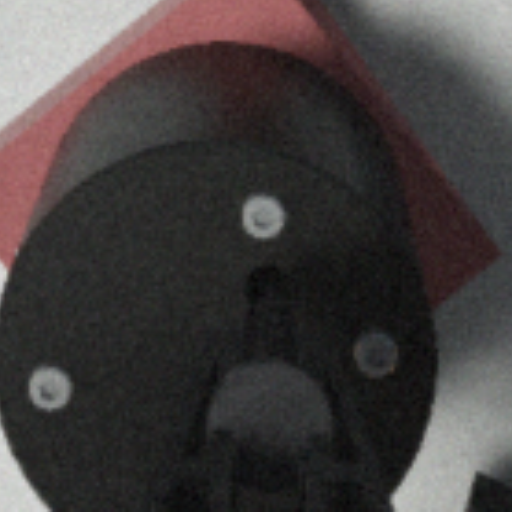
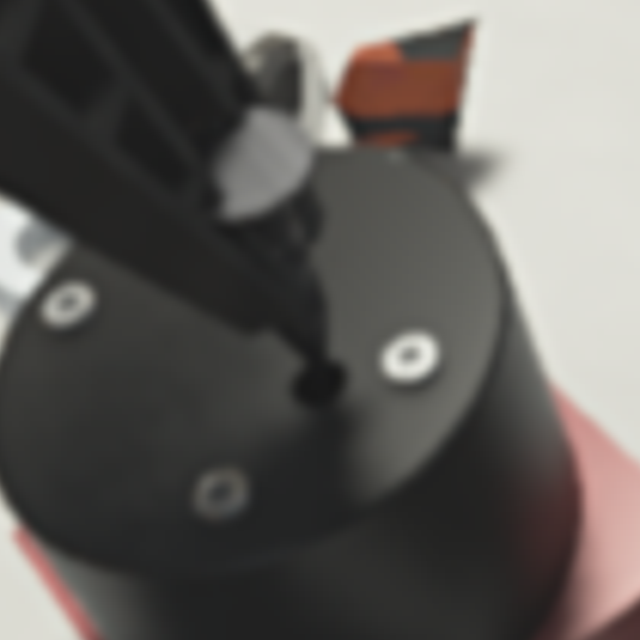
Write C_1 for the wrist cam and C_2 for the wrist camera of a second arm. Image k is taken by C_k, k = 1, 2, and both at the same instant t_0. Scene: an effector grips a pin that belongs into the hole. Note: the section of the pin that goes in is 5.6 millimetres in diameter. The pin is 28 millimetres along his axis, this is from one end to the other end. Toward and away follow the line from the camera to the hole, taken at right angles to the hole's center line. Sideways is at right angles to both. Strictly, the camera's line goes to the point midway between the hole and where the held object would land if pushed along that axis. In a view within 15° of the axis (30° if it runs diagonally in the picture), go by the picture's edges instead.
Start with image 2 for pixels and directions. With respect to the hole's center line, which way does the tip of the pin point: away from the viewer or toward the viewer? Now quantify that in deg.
2° away

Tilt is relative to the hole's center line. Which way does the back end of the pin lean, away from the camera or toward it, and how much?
Toward the camera, 2 degrees.

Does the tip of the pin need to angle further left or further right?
Further right

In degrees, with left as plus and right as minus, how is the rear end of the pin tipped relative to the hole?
-4°
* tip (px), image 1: [269, 287]
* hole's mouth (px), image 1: [269, 288]
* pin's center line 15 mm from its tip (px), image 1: [269, 354]
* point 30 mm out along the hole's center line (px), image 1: [268, 459]
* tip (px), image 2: [322, 374]
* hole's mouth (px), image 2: [319, 382]
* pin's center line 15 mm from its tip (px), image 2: [282, 268]
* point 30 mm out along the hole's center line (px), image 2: [208, 160]
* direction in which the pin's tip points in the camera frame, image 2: [0.20, 0.64, 0.75]
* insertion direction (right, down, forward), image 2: [0.27, 0.63, 0.73]
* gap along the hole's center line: 0.11 cm
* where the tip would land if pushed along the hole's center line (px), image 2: [326, 382]
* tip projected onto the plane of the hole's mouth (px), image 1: [269, 282]

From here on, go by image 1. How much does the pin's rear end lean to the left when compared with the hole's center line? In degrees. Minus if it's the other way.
0

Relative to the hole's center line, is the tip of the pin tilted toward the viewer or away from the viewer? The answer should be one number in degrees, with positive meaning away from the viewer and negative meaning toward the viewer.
4

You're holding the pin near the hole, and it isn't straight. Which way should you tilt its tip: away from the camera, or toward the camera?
toward
